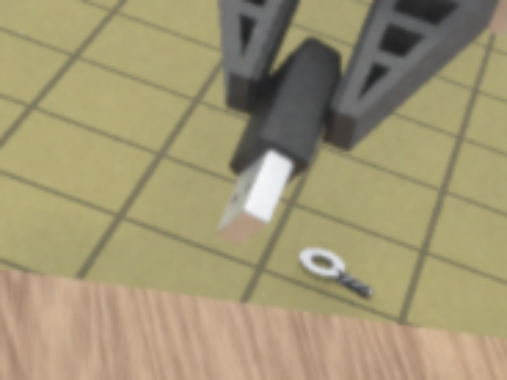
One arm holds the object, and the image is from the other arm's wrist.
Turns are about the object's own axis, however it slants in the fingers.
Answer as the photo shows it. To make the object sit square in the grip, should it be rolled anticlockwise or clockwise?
anticlockwise

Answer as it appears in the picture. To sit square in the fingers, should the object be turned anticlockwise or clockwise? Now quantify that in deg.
19 degrees anticlockwise

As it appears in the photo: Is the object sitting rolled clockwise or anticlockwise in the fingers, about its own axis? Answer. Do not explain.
clockwise

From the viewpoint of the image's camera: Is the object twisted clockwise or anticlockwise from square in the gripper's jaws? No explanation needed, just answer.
clockwise
